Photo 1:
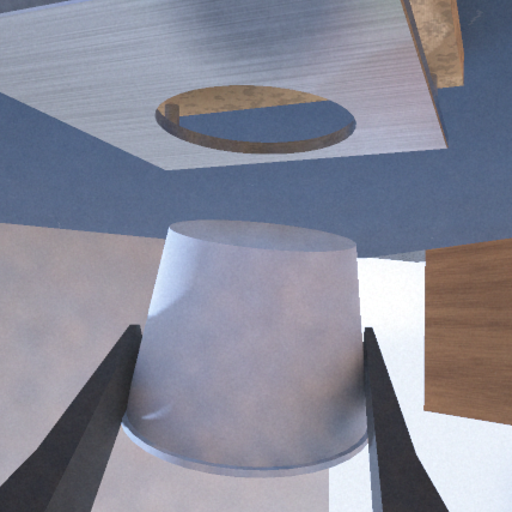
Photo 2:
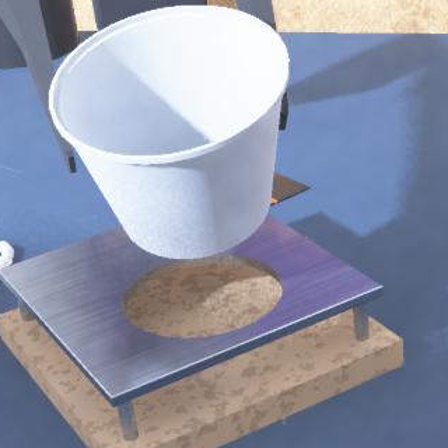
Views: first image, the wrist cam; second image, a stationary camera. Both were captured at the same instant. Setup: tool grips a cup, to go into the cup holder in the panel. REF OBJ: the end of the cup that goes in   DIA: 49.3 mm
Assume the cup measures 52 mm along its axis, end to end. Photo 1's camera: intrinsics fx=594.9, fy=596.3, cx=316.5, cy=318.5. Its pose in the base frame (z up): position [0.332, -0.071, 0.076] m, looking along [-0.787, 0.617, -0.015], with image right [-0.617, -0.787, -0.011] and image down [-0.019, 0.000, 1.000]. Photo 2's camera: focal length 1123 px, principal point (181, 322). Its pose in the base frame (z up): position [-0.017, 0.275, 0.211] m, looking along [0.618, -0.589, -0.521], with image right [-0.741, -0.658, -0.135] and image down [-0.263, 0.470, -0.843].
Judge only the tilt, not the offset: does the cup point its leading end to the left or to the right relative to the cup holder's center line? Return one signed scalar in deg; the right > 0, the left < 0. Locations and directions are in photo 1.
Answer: 4
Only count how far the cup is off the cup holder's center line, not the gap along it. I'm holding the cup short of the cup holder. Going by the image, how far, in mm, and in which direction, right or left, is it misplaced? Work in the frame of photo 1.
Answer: 2.3 mm, right
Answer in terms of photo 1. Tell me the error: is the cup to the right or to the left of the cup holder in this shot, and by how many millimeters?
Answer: To the right, 2.3 millimeters
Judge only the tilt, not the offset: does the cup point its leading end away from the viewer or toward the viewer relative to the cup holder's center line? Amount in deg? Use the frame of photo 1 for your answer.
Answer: 17° toward
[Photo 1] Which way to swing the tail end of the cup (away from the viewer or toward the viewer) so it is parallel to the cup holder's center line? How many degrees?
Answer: 17° toward
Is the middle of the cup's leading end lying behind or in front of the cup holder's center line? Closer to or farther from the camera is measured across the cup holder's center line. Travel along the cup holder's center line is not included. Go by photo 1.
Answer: in front
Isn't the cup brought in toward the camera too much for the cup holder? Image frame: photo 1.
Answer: Yes
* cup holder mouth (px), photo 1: (257, 125)
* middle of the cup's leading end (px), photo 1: (264, 234)
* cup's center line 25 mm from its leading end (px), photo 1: (257, 324)
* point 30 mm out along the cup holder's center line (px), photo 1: (255, 234)
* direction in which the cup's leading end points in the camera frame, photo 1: [0.11, -0.96, -0.27]
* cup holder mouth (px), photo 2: (202, 293)
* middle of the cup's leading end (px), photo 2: (195, 204)
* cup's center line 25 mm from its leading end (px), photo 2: (182, 146)
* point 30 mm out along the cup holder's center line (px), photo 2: (190, 214)
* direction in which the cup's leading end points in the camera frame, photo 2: [0.17, 0.65, 0.74]
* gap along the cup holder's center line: 30.6 mm
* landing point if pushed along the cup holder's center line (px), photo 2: (207, 284)
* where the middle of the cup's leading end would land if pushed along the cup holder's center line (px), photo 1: (265, 119)
